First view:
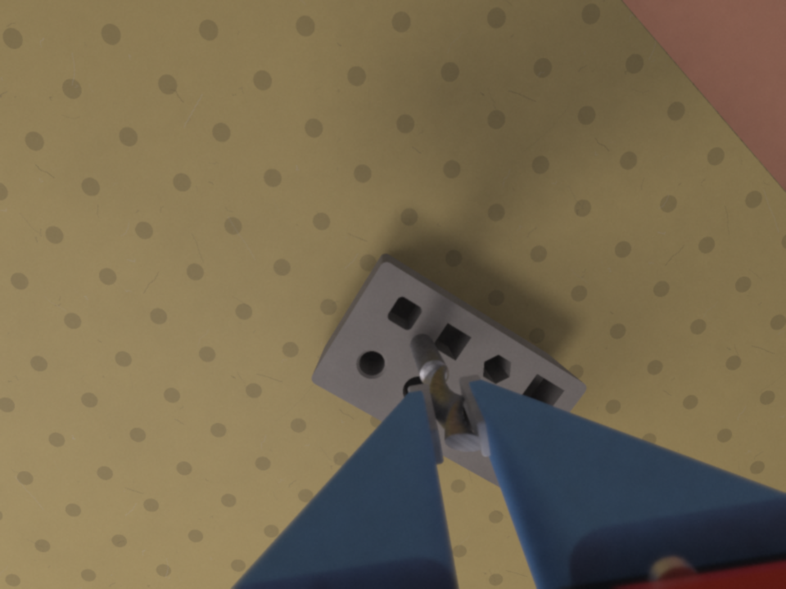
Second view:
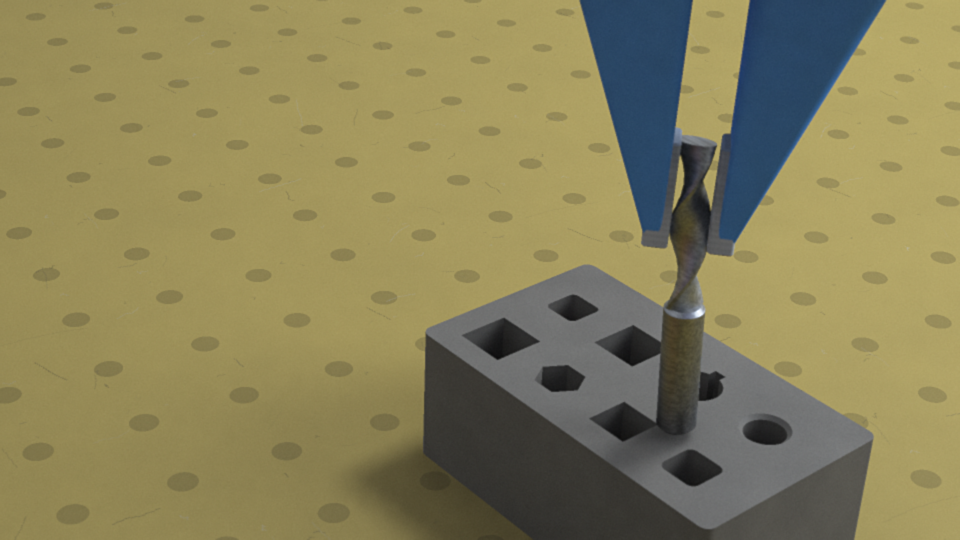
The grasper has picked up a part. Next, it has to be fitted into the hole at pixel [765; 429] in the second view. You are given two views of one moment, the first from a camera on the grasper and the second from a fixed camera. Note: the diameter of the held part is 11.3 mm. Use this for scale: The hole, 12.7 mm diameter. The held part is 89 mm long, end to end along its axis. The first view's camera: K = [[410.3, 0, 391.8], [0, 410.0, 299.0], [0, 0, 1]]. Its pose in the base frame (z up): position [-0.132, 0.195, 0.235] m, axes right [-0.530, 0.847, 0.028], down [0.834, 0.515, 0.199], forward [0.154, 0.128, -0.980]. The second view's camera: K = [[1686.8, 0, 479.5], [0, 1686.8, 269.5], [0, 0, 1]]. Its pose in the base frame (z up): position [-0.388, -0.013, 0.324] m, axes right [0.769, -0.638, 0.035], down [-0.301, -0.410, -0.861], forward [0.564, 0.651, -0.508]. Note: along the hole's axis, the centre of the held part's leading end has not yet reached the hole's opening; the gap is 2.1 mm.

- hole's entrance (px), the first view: (371, 364)
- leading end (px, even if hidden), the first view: (421, 344)
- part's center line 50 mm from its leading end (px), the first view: (439, 385)
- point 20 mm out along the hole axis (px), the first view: (371, 380)
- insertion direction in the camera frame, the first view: [-0.03, -0.20, 0.98]
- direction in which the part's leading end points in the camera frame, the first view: [-0.06, -0.19, 0.98]
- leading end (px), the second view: (675, 425)
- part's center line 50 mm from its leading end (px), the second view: (686, 272)
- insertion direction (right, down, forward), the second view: [-0.04, 0.86, 0.51]
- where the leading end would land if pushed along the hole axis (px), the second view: (675, 431)
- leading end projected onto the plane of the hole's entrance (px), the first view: (420, 343)
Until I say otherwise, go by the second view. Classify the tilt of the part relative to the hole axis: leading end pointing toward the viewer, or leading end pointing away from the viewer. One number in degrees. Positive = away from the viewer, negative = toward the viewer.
0
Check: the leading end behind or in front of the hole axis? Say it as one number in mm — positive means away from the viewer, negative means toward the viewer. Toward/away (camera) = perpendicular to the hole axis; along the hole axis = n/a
-8
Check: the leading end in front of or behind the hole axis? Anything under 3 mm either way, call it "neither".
in front
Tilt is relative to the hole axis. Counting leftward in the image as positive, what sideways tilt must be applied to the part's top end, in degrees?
-2°
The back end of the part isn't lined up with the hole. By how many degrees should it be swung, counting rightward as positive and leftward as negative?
+2°
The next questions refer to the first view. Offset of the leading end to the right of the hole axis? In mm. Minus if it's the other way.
25
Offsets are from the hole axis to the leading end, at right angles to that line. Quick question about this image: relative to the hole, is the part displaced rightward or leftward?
It's displaced rightward.
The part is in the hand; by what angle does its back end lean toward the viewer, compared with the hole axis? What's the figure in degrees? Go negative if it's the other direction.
1
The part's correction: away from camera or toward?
Away from the camera.
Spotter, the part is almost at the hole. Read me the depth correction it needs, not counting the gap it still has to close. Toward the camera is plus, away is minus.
-8 mm
